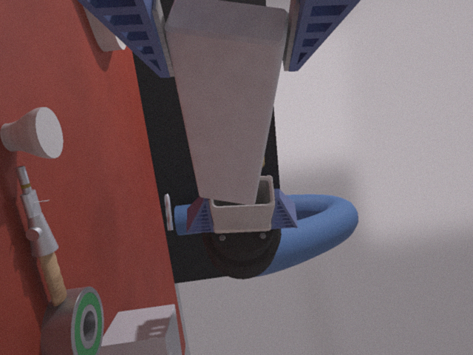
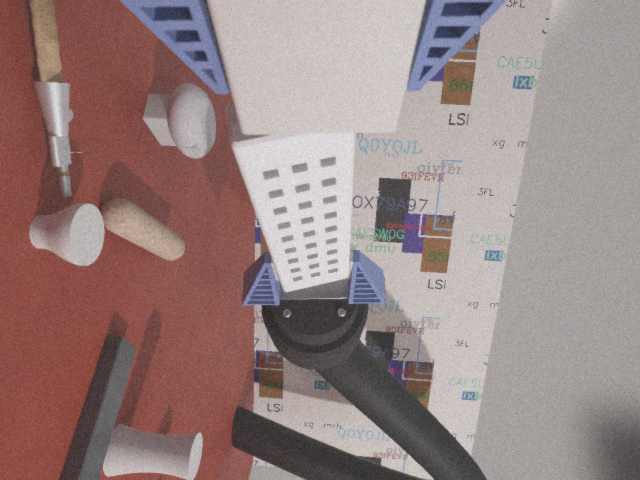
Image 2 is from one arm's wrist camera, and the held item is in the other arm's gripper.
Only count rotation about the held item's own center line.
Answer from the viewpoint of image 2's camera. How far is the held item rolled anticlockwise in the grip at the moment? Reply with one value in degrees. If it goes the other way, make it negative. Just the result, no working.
+12
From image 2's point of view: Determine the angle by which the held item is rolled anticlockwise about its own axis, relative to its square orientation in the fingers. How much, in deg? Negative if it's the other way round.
+12
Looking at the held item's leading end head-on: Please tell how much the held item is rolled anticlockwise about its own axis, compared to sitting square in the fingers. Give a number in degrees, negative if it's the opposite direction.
+12
